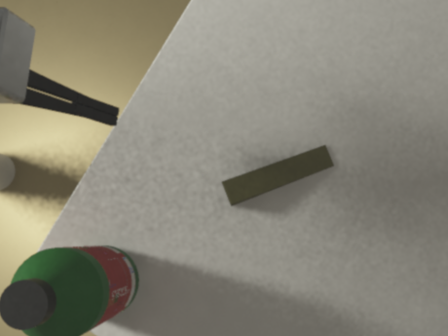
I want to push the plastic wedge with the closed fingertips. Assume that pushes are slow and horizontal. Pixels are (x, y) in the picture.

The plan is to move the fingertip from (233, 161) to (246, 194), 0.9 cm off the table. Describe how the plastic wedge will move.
It slides, and turns counterclockwise by about 25° (seen from above).

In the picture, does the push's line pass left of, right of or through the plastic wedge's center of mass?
Left of it

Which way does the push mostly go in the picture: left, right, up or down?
down
